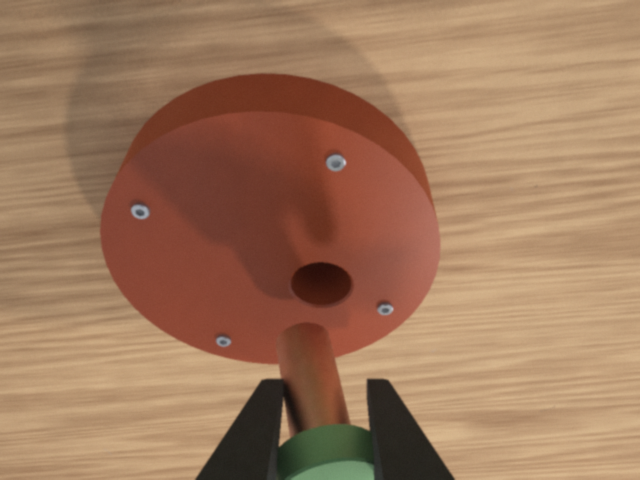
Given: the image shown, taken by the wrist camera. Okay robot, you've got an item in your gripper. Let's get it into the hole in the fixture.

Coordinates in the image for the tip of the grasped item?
(302, 338)
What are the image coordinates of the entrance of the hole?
(321, 285)
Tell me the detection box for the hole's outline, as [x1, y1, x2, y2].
[290, 263, 351, 306]
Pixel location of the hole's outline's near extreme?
(321, 263)
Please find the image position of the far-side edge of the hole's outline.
(320, 306)
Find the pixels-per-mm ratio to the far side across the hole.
2.8
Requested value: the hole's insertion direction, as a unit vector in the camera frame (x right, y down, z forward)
[0.00, -0.66, 0.75]
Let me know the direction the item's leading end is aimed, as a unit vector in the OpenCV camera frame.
[-0.18, -0.65, 0.73]
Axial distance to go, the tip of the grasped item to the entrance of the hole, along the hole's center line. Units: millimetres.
10.5 mm
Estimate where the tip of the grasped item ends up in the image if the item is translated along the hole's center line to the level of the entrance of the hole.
(303, 307)
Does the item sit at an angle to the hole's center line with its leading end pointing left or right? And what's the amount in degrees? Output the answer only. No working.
left, 10°
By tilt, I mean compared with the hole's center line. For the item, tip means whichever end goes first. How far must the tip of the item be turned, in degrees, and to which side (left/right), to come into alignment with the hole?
10 degrees, right
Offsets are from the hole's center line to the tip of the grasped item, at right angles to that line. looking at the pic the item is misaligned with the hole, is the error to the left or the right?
to the left
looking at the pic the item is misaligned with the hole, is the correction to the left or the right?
to the right
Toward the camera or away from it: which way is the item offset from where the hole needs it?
Away
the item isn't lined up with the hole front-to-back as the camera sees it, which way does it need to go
forward, toward the camera
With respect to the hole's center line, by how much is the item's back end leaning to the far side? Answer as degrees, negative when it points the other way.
0
